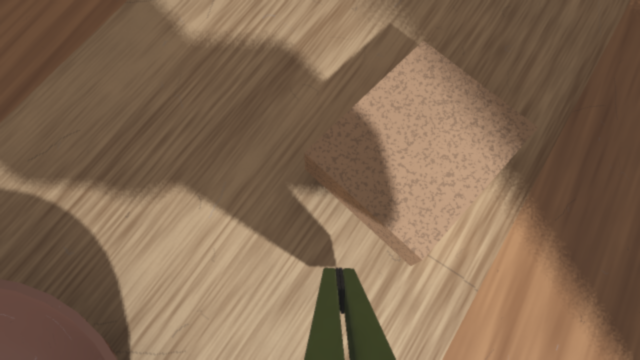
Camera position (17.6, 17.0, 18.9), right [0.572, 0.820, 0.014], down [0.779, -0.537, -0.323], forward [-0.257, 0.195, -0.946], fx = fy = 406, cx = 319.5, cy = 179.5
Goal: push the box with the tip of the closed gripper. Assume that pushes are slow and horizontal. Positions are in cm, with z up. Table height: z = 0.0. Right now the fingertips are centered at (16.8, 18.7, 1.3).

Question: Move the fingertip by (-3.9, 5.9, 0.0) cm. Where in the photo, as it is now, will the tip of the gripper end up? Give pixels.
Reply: (390, 138)

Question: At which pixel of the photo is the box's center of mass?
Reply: (417, 149)

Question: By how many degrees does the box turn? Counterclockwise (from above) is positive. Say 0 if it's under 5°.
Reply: -15
